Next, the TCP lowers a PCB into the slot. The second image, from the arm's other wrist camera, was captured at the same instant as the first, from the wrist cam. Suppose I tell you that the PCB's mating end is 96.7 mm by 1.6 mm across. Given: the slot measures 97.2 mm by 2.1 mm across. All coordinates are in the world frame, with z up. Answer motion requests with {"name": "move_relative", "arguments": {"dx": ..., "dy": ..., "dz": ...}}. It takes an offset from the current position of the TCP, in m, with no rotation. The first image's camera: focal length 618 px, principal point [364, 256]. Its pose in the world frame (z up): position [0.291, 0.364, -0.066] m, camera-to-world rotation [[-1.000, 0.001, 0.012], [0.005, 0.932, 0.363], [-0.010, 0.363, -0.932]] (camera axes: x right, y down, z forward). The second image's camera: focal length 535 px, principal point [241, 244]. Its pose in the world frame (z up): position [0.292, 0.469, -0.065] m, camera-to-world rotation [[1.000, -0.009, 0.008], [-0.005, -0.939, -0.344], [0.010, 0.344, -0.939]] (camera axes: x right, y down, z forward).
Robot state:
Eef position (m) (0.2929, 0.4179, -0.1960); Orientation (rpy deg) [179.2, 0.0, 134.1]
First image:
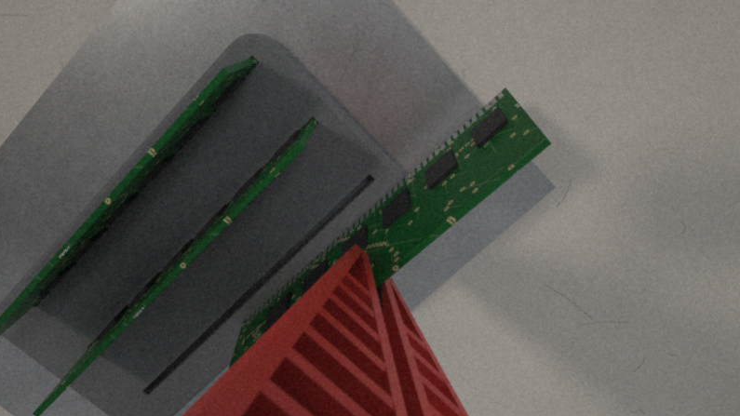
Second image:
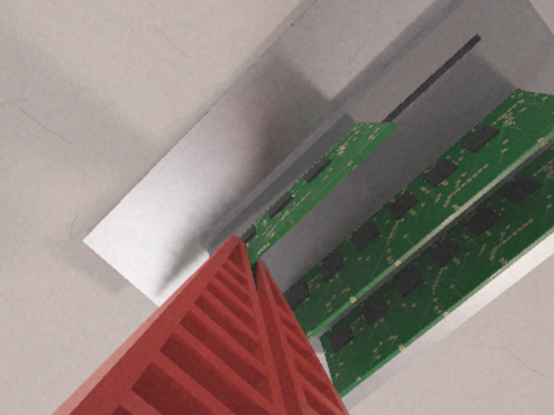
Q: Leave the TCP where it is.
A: {"name": "move_relative", "arguments": {"dx": 0.0000, "dy": 0.0000, "dz": 0.0000}}
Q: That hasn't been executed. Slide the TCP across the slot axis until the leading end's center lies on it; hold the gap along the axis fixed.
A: {"name": "move_relative", "arguments": {"dx": 0.0325, "dy": 0.0238, "dz": 0.0000}}
